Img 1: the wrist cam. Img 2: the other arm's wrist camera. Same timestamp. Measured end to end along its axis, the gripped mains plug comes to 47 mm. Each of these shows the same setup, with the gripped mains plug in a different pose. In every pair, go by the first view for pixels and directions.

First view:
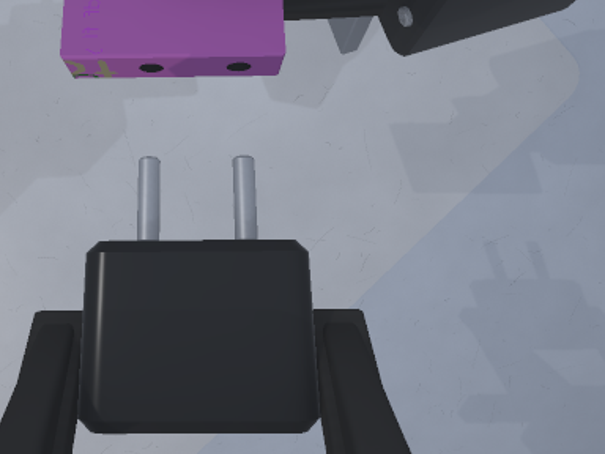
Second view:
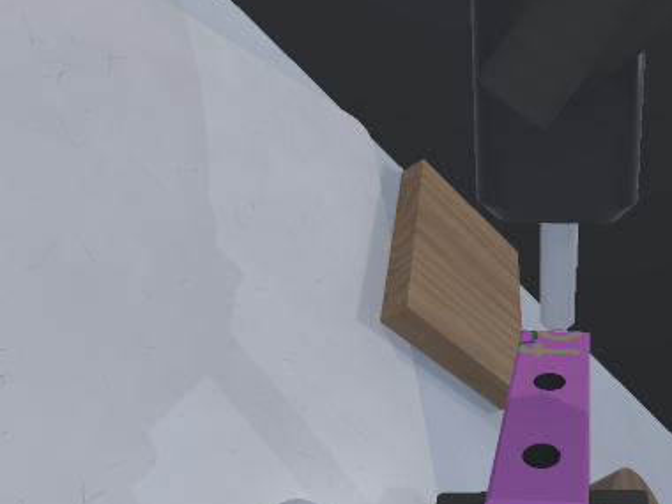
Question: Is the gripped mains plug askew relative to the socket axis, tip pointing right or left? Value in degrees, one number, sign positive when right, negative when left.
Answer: 0.0
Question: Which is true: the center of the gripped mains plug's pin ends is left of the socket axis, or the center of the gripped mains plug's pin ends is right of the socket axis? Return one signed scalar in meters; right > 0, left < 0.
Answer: 0.000
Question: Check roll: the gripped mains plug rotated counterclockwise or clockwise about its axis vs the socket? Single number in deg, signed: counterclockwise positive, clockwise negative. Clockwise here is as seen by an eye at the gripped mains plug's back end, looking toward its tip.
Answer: 0.0
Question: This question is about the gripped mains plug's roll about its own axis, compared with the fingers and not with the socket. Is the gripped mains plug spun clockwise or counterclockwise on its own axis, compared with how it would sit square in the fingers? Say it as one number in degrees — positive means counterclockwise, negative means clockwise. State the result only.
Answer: 0.0
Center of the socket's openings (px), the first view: (195, 67)

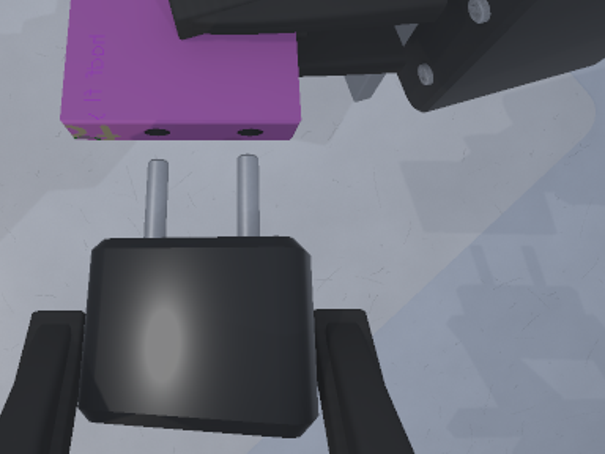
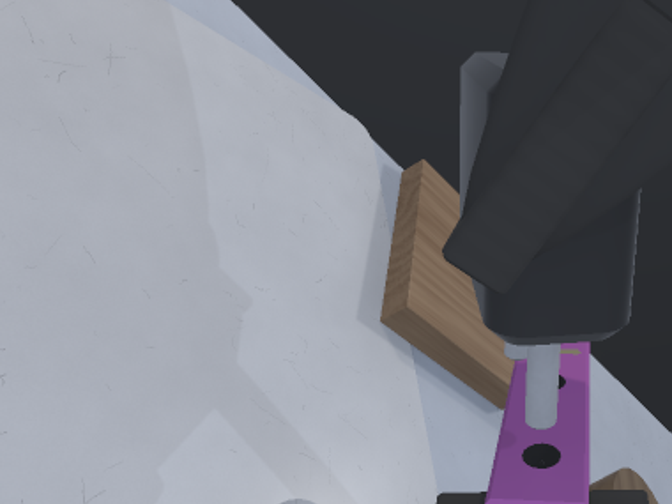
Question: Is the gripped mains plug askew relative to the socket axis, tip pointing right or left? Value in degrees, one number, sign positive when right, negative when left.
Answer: 1.1
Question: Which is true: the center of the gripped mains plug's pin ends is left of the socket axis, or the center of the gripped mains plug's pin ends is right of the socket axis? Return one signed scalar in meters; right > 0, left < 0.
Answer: 0.000
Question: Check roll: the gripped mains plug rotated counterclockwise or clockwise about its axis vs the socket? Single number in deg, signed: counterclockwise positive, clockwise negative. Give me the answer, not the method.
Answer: 15.4
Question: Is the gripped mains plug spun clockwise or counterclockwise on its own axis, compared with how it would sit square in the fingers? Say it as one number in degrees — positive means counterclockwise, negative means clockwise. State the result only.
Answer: 15.4
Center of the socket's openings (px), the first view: (203, 132)

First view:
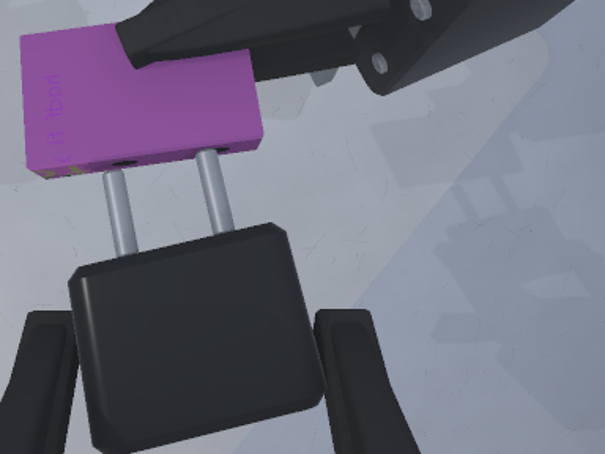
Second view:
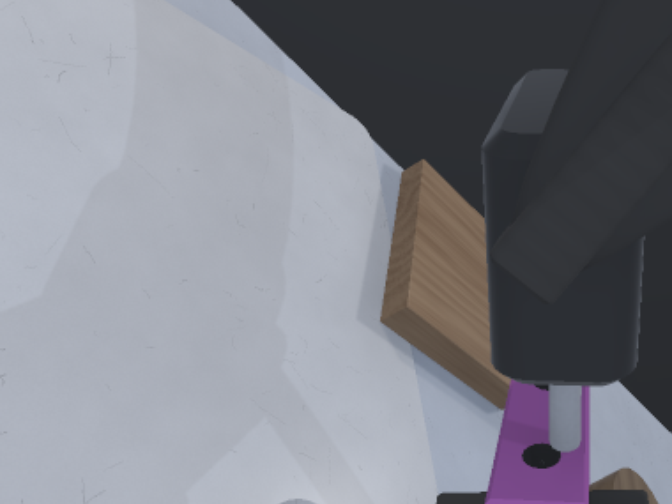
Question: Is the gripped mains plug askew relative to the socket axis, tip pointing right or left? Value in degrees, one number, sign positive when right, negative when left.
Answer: -4.7
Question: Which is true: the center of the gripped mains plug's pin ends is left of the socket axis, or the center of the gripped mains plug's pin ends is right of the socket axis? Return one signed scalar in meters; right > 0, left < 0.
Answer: -0.003
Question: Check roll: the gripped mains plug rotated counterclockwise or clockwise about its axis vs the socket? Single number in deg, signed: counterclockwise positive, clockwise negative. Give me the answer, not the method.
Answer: 0.0
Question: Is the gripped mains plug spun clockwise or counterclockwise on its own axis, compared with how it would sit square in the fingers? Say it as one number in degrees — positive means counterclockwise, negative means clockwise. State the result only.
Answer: -0.2
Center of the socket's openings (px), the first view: (171, 156)

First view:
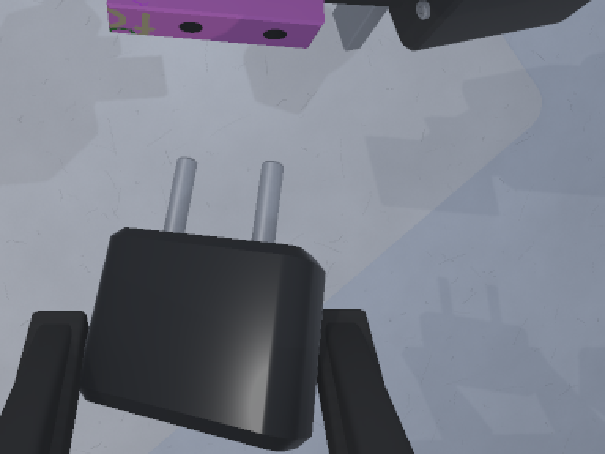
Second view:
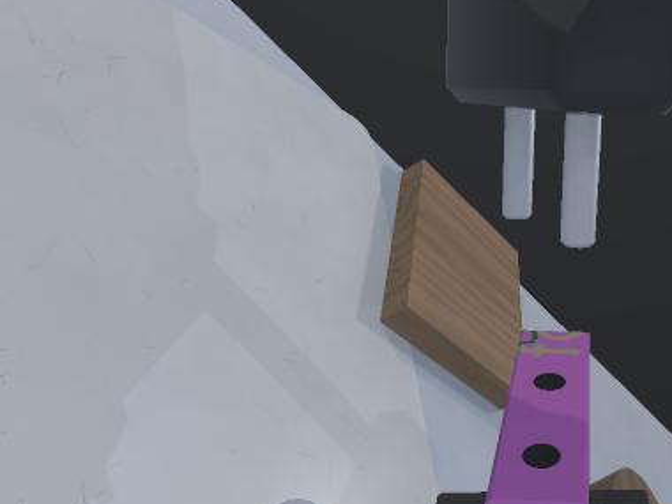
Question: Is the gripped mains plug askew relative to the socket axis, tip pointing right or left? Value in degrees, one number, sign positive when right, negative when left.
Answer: 7.1
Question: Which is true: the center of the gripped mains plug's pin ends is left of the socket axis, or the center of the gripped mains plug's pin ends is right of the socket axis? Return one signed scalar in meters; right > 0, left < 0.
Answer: 0.000
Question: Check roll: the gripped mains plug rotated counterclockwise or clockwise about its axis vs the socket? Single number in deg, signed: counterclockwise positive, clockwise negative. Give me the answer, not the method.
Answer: 29.5
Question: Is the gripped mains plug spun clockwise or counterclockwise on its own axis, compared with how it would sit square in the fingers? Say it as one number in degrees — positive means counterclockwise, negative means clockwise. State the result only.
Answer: 23.0
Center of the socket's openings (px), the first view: (233, 30)

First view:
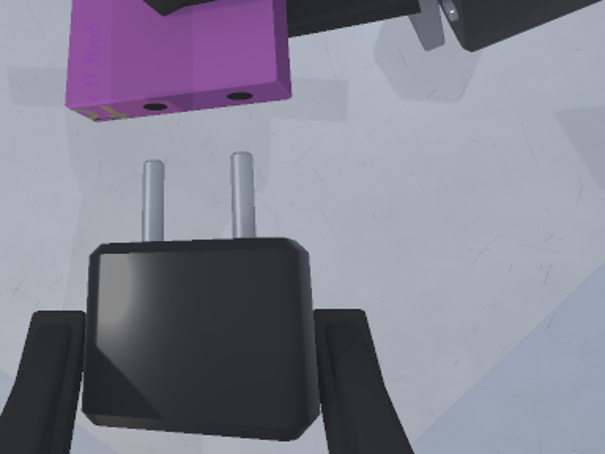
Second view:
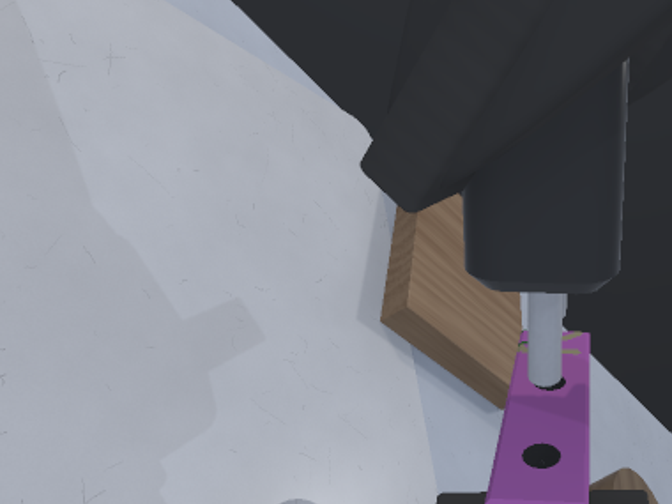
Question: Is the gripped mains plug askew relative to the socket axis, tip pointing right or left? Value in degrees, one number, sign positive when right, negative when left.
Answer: 0.0
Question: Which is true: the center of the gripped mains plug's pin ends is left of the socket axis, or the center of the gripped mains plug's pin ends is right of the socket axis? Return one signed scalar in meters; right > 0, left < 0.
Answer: 0.000
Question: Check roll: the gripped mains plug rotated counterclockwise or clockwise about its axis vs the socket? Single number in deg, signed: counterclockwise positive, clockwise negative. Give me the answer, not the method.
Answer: 0.0
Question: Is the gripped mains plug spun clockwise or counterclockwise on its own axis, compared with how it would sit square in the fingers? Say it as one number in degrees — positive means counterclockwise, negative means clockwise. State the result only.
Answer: 20.3
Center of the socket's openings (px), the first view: (196, 101)
